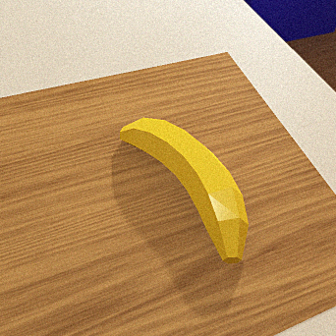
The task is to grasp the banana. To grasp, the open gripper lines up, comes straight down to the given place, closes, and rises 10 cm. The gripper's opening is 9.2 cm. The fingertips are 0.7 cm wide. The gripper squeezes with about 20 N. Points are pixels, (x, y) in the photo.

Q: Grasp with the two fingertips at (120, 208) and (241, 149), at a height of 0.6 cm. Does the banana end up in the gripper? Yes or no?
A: Yes
